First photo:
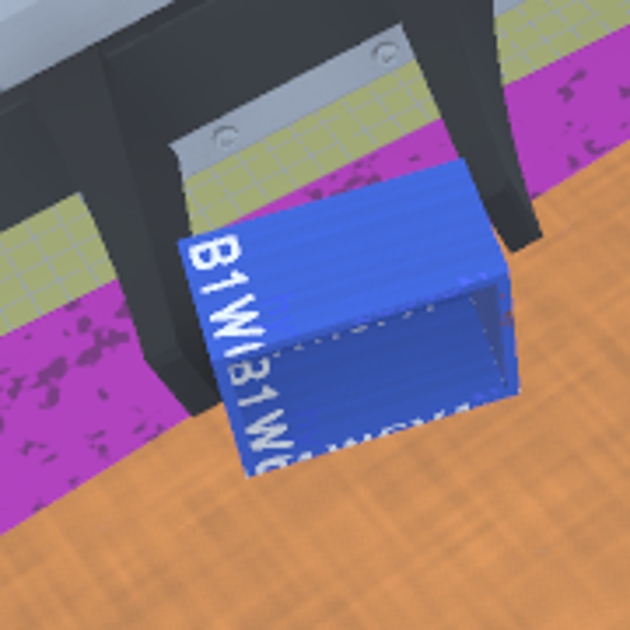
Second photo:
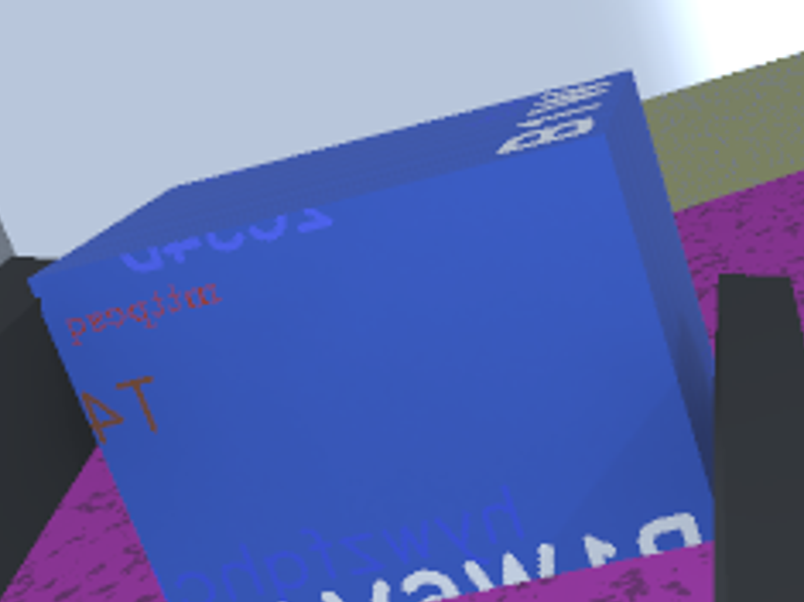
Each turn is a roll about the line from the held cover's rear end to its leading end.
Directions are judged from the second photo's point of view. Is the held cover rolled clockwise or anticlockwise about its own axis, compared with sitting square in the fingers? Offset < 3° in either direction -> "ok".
anticlockwise
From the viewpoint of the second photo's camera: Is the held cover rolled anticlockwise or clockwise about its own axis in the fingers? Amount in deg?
anticlockwise, 16°
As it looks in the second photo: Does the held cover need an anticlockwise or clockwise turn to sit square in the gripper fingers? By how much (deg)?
clockwise, 16°
